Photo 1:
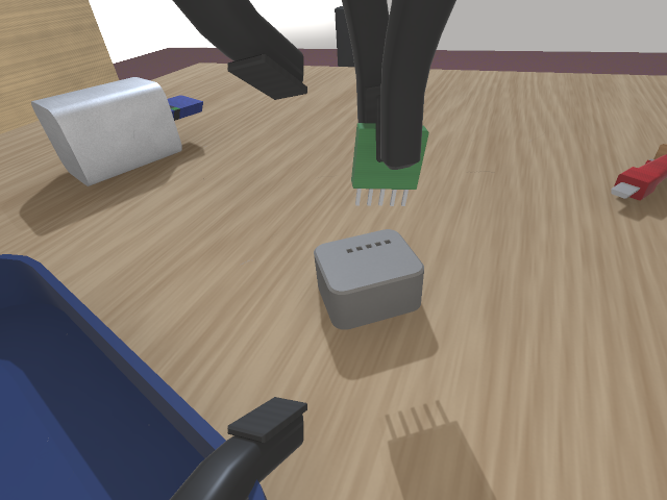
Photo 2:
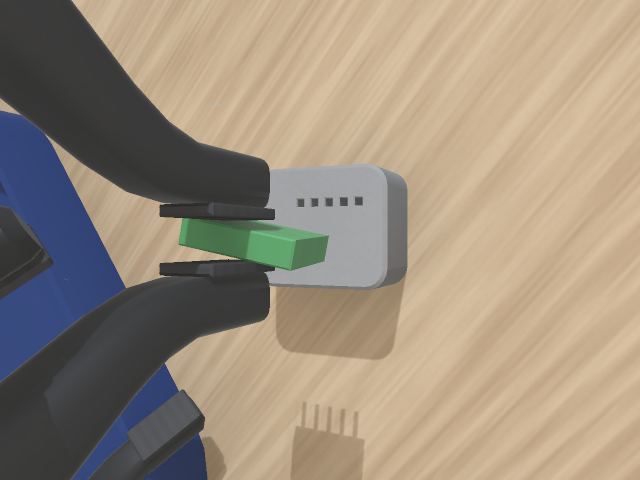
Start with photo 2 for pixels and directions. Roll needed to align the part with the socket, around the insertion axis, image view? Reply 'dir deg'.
ccw 12
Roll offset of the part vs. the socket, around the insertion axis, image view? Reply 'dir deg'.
cw 12
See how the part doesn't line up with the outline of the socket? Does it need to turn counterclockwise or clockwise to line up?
counterclockwise
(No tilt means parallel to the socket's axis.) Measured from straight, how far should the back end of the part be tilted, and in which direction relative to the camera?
8°, away from the camera
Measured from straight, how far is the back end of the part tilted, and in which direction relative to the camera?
8°, toward the camera
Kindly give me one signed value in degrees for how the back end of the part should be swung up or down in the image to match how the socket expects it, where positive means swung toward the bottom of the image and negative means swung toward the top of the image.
-2°
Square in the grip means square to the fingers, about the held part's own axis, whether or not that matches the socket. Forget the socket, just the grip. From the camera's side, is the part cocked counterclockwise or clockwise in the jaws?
clockwise
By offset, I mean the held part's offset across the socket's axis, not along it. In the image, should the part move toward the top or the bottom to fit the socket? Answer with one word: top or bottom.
top
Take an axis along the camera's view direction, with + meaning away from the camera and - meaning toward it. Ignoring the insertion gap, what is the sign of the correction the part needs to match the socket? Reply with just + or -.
+
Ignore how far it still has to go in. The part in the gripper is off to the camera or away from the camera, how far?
To the camera, 2 mm.
